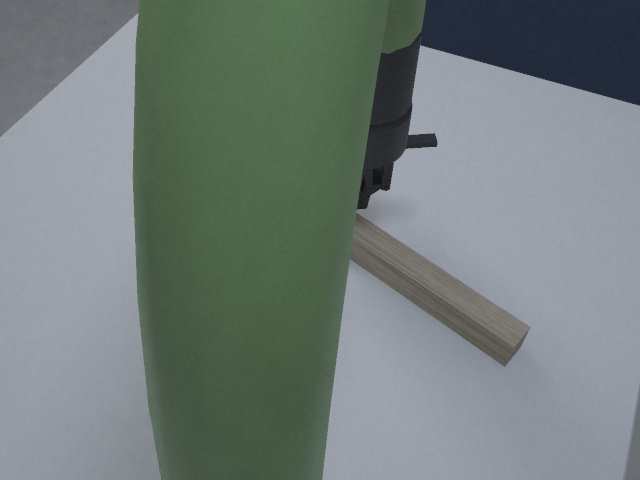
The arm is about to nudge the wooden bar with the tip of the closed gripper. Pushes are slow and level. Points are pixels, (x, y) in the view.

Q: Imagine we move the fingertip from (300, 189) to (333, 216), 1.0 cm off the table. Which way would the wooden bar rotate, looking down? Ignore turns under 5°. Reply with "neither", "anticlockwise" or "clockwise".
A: neither
